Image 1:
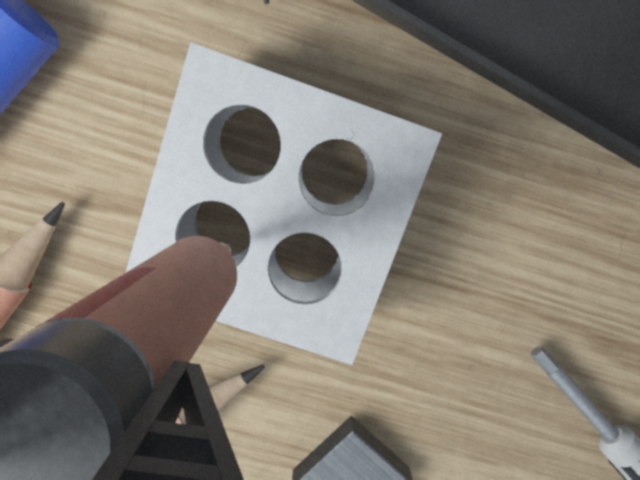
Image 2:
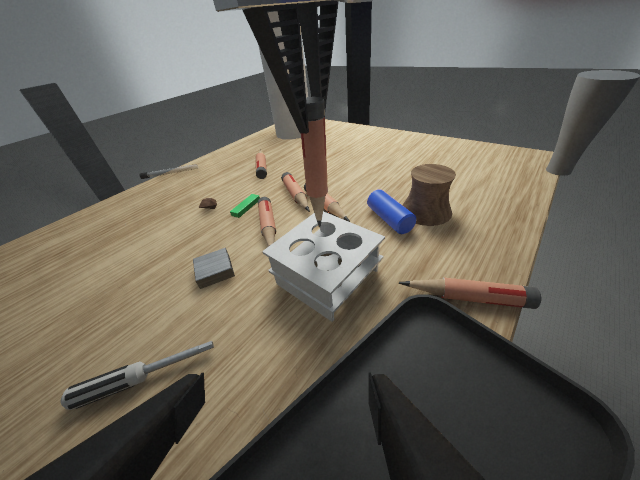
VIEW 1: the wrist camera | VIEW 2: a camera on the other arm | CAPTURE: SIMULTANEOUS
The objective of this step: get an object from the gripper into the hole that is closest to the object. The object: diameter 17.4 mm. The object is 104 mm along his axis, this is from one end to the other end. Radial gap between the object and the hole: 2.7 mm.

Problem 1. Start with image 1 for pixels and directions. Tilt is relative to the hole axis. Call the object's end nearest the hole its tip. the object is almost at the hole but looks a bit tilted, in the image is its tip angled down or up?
its tip is angled down.

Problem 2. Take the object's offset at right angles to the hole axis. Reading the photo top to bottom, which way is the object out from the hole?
Toward the bottom

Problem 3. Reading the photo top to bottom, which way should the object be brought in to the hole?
Toward the top

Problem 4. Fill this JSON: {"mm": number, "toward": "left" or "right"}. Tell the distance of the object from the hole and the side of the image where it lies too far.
{"mm": 6, "toward": "right"}

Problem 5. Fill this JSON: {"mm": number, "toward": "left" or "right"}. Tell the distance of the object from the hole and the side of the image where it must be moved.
{"mm": 6, "toward": "left"}

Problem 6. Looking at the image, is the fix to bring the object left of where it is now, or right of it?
The fix is to bring it left.
